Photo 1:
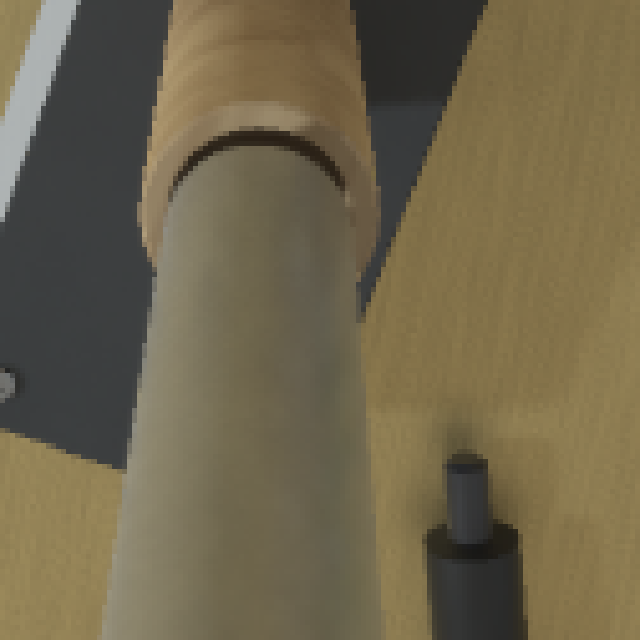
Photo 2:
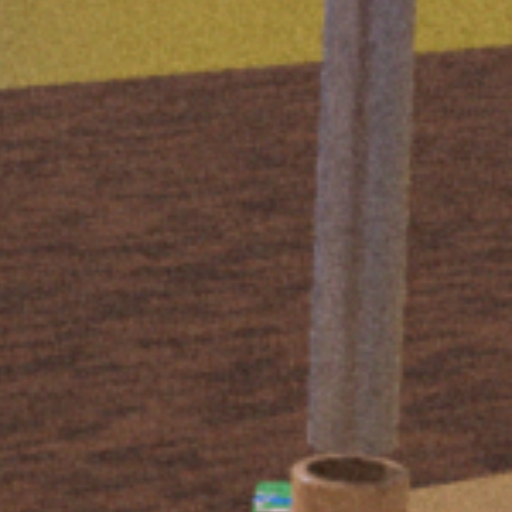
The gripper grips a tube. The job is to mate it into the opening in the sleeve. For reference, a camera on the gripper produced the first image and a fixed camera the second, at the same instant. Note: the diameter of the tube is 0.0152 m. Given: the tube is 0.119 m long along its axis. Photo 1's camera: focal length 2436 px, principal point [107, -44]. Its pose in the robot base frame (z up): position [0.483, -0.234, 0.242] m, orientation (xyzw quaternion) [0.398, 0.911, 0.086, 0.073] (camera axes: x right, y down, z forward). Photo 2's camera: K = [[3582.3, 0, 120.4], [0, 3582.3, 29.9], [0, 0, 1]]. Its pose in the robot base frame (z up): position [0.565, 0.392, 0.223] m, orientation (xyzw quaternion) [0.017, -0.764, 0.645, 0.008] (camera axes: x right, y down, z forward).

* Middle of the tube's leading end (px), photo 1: [257, 234]
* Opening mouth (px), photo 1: [259, 216]
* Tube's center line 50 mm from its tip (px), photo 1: [247, 501]
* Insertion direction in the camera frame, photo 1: [0.06, -0.21, 0.97]
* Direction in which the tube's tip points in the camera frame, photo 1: [0.07, -0.21, 0.97]
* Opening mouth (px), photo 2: [351, 470]
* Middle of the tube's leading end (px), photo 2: [352, 443]
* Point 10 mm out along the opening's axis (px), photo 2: [354, 412]
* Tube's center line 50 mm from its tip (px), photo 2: [364, 151]
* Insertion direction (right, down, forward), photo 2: [-0.03, 0.99, 0.17]
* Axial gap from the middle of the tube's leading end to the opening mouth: 0.46 cm
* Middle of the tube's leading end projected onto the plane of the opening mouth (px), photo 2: [350, 470]
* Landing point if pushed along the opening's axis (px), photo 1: [258, 216]
